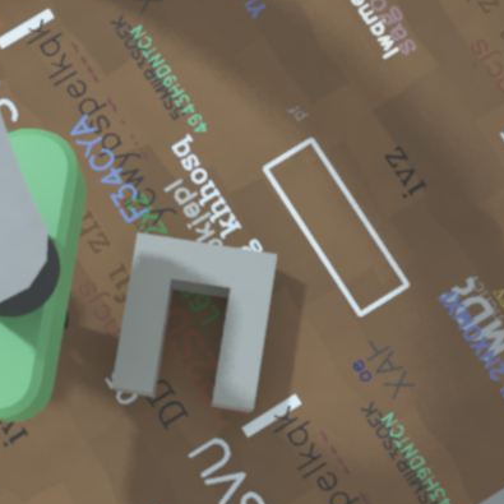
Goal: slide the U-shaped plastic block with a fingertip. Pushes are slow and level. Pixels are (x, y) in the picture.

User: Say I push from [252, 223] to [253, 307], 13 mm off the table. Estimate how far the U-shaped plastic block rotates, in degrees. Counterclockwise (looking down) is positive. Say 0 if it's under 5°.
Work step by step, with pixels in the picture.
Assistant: In the picture, it goes mostly down.
The center of mass is at [196, 315].
The push's line passes right of the center of mass.
Pushing down, right of the center of mass, turns it clockwise.
Answer: -24
